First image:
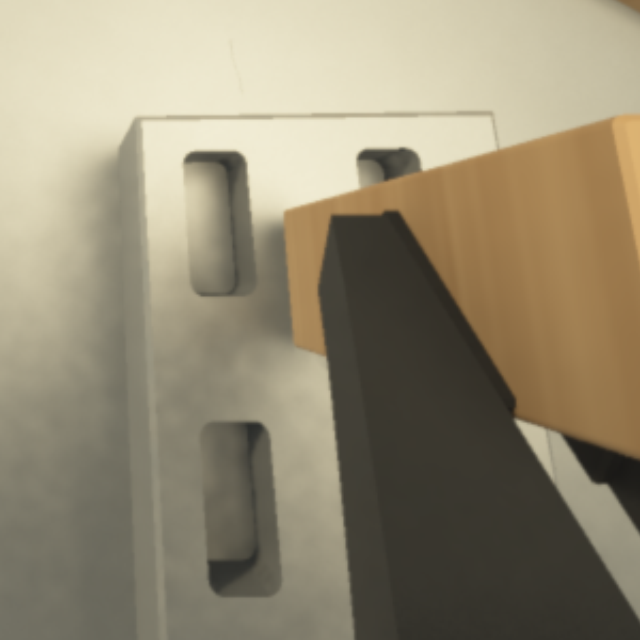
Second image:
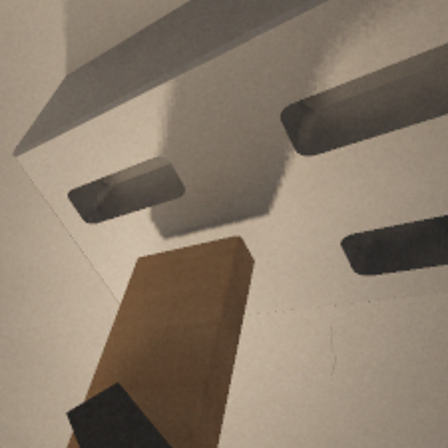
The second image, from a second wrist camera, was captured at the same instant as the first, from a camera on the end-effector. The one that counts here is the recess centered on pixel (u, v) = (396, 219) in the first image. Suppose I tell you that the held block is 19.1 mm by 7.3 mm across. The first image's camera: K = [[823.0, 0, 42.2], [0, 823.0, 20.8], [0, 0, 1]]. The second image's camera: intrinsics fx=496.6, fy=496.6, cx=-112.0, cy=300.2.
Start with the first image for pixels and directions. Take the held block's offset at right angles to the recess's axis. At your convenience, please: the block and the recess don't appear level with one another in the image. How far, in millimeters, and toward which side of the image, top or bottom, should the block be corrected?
Toward the top, 7 mm

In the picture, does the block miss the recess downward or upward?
It misses downward in the picture.
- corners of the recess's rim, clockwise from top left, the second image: x=63, y=192, x=164, y=153, x=189, y=194, x=87, y=226
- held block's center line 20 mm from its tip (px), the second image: x=170, y=334
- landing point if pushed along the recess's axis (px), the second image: x=198, y=238

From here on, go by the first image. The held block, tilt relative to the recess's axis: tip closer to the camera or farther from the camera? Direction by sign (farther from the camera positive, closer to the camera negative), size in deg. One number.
1

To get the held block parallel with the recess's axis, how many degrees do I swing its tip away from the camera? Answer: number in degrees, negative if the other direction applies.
-1
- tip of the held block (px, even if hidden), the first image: x=313, y=277

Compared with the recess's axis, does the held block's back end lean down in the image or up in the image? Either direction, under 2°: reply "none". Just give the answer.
none
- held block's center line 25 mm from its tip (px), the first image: x=375, y=278
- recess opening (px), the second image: x=122, y=193
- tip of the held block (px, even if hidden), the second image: x=192, y=259

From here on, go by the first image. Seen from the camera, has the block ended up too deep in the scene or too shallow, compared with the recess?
Too shallow

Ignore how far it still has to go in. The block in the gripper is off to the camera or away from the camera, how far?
To the camera, 16 mm.
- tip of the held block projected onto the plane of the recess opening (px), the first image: x=300, y=276
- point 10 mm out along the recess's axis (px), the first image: x=424, y=214
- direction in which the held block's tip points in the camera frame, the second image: [0.50, -0.71, 0.49]
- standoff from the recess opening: 6 mm
